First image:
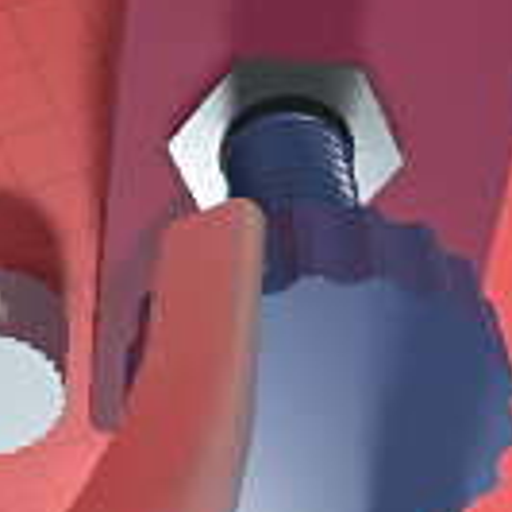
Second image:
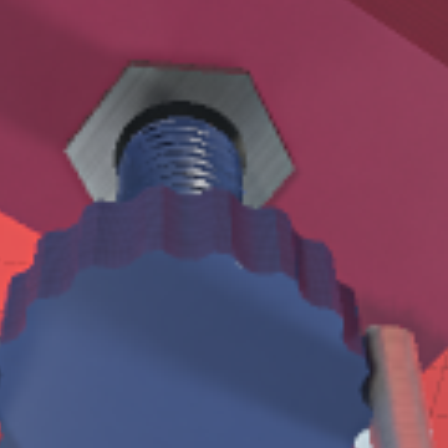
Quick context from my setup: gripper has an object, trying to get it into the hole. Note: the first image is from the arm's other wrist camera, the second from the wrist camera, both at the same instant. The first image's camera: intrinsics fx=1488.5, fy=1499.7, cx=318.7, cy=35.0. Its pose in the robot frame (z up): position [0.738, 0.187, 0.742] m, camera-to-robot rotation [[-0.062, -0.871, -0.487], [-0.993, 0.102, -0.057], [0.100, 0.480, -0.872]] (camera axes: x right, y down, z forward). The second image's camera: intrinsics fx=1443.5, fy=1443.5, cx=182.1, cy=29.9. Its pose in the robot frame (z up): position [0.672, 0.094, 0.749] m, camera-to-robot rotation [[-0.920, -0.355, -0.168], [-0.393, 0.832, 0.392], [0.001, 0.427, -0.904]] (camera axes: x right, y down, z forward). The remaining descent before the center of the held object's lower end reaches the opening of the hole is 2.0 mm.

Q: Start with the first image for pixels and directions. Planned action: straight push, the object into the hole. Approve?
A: Yes. It's lined up and straight, so slide it straight in.
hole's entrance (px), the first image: (286, 154)
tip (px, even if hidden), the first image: (287, 163)
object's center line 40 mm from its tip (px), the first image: (318, 387)
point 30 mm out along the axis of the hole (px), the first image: (309, 309)
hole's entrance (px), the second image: (180, 159)
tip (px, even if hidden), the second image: (180, 168)
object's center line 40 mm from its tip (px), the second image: (179, 368)
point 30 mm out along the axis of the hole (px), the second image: (179, 296)
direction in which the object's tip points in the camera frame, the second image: [0.00, -0.43, 0.90]
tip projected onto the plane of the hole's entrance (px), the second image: (180, 160)
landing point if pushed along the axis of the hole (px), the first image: (285, 154)
